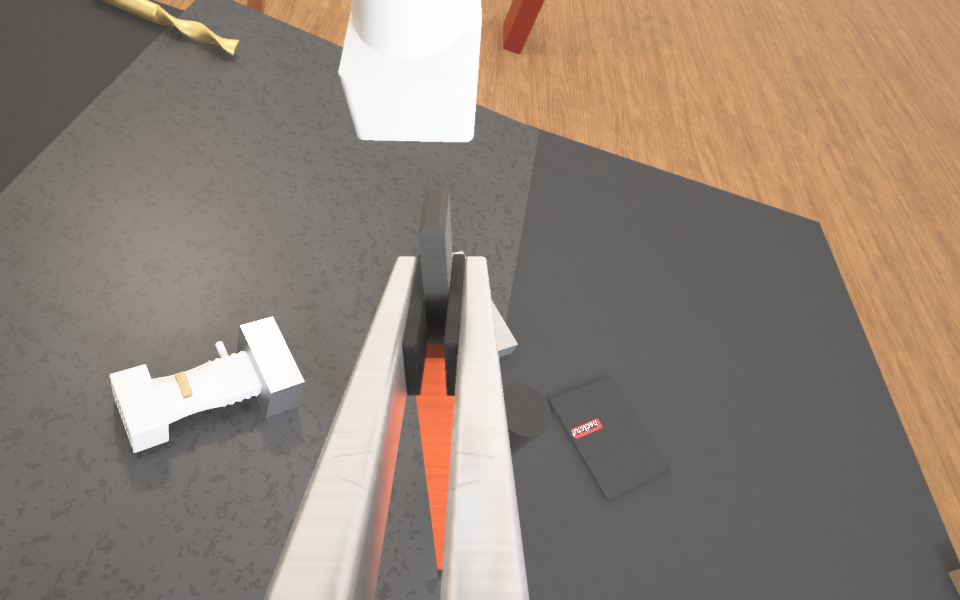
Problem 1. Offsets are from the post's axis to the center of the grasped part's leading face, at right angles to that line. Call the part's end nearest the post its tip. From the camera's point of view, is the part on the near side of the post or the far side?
The near side.
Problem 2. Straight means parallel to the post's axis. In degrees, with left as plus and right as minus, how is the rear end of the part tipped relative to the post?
+2.9°
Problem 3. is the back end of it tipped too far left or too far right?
left
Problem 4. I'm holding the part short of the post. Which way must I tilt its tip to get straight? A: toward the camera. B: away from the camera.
A
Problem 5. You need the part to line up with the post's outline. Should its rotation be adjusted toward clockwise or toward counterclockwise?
It should be adjusted toward counterclockwise.
